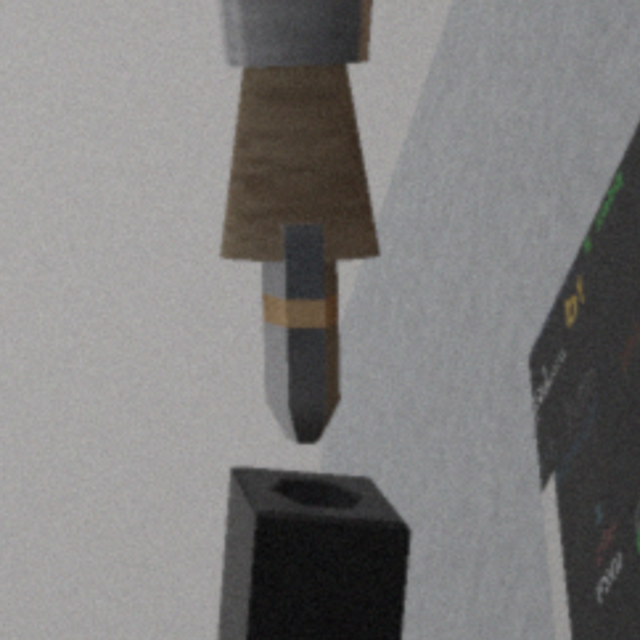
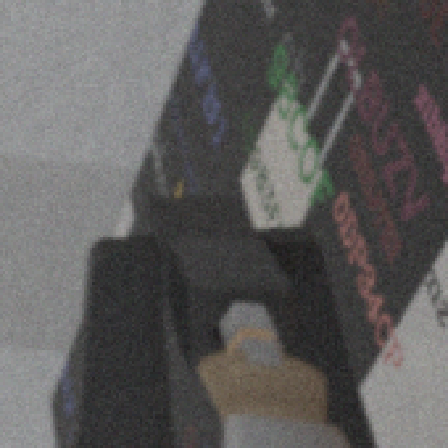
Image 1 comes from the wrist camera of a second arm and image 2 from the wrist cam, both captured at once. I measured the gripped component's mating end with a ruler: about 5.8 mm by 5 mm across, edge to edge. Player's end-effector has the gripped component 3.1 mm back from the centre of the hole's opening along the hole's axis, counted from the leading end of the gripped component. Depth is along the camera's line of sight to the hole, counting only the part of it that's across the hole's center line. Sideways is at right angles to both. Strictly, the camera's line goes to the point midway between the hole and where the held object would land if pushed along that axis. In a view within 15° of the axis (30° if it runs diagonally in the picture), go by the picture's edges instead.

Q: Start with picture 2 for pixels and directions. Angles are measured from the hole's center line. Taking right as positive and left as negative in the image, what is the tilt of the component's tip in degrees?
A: 5.0°
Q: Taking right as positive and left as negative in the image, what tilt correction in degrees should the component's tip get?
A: -5.0°
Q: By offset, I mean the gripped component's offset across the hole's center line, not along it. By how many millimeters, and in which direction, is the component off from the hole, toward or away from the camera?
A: 3.4 mm toward the camera
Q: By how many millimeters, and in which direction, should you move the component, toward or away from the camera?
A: 3.4 mm away from the camera
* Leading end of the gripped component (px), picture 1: (303,439)
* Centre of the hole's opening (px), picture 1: (316,492)
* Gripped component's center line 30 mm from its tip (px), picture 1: (294,70)
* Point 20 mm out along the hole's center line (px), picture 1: (336,242)
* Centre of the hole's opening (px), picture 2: (242,333)
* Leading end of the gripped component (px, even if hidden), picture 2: (244,314)
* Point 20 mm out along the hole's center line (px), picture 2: (285,419)
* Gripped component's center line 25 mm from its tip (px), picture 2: (274,422)
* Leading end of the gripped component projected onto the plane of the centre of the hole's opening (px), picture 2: (238,303)
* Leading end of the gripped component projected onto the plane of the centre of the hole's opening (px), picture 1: (300,476)
